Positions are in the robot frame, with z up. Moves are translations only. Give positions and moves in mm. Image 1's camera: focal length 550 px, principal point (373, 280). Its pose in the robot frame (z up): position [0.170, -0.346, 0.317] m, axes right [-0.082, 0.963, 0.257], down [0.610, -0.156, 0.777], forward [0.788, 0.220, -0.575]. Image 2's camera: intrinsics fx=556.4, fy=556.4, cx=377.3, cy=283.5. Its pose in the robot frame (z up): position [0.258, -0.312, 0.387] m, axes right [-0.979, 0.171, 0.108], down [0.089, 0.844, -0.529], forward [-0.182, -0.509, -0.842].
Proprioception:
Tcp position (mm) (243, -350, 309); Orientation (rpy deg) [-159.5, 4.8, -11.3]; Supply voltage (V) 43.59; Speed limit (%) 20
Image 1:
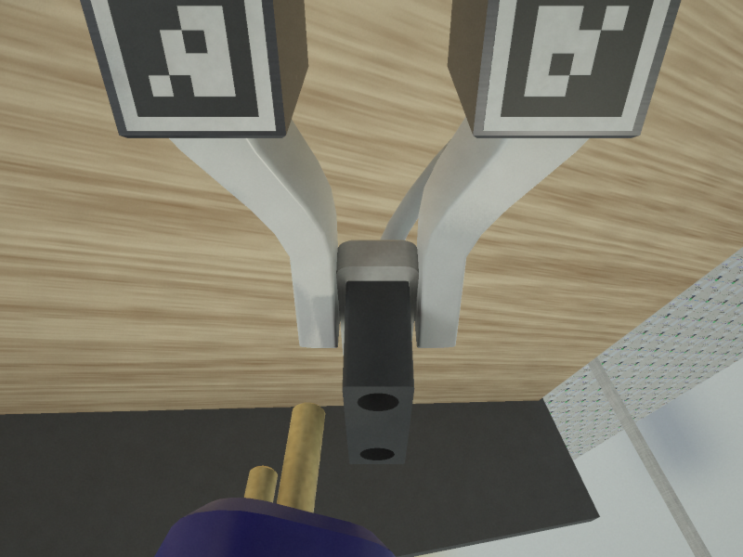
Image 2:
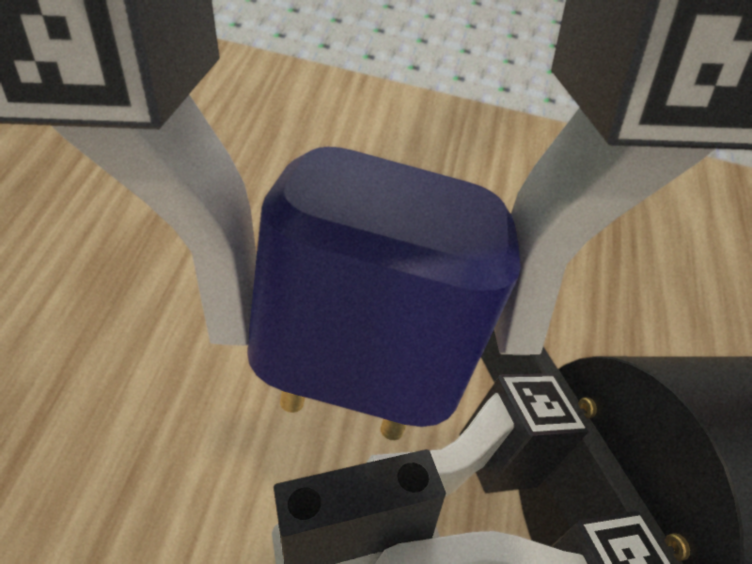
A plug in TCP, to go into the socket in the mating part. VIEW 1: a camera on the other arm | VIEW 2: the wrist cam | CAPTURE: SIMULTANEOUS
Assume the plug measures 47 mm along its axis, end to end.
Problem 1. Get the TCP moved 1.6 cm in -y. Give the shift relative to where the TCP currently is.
(0, -16, 0)

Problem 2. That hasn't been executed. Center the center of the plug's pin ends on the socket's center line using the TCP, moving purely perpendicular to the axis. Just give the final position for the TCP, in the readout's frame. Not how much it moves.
(242, -337, 312)

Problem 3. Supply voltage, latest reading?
43.59 V
